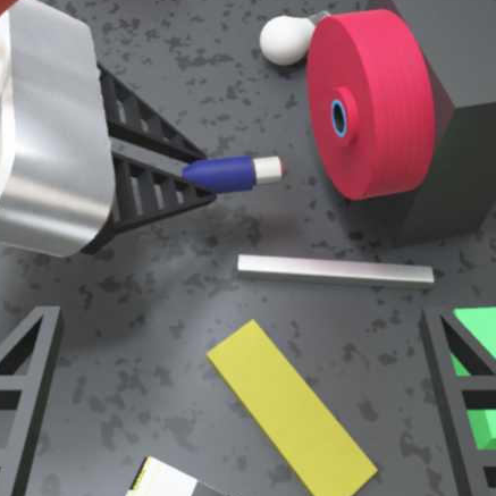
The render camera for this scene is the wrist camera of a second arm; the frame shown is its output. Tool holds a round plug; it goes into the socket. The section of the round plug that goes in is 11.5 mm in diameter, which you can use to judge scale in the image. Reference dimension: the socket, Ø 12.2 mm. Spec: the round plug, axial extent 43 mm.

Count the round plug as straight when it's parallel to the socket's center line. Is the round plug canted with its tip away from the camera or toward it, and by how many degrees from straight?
Tip toward the camera, 4°

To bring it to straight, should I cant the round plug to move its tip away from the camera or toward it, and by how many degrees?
Tip away from the camera, 4°

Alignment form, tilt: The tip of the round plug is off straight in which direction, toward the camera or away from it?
The tip is off straight by 4° toward the camera.

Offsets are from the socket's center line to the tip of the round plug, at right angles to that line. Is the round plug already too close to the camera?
No

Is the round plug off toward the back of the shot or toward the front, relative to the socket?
Toward the back

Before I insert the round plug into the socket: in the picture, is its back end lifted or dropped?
Lifted

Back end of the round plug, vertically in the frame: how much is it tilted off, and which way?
3°, up

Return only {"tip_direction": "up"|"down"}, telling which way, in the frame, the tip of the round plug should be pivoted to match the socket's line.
{"tip_direction": "up"}

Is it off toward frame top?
No

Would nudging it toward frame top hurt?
No

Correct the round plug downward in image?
No
